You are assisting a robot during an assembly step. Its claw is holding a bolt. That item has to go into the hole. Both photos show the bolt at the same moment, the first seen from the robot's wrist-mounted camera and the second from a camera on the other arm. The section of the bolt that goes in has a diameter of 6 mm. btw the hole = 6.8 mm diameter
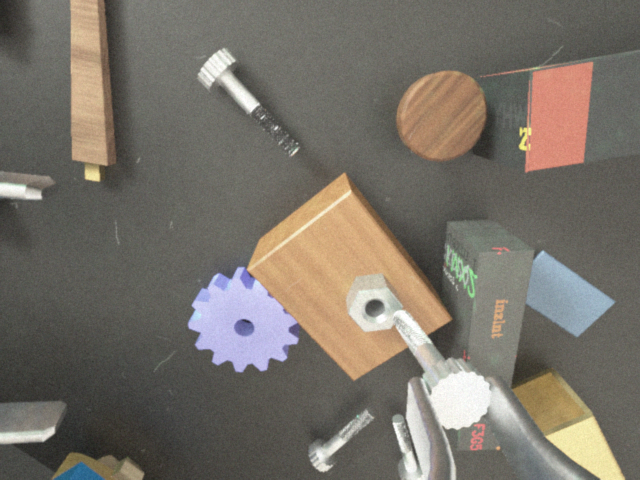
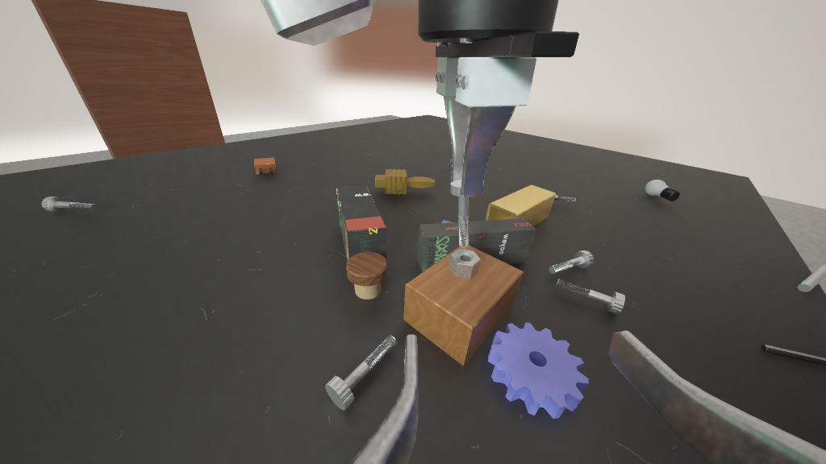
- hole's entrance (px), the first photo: (375, 310)
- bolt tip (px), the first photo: (401, 318)
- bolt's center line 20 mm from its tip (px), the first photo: (424, 350)
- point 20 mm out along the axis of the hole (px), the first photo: (385, 349)
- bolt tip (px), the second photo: (463, 245)
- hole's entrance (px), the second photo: (465, 256)
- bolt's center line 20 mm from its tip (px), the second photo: (463, 216)
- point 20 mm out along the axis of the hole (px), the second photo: (471, 228)
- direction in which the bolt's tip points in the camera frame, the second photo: [0.08, 0.89, 0.45]
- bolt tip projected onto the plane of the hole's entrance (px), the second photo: (462, 249)
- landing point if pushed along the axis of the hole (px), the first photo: (399, 312)

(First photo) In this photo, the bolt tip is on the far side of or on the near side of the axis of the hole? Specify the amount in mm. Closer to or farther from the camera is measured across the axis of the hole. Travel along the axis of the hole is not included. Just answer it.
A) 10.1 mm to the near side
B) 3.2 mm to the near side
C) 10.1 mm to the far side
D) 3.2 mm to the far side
D

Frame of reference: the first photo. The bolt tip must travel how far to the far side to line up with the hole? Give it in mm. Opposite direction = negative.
-3.2

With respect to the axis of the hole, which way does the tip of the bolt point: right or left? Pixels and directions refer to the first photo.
left

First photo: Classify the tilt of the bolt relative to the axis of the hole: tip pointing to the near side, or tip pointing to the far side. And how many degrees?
5 deg to the far side

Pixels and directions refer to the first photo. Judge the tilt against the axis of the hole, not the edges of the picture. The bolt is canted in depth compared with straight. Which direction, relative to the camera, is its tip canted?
Away from the camera

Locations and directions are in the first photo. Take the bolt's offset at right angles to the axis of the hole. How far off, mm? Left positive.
-7.2 mm

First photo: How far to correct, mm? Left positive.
7.2 mm
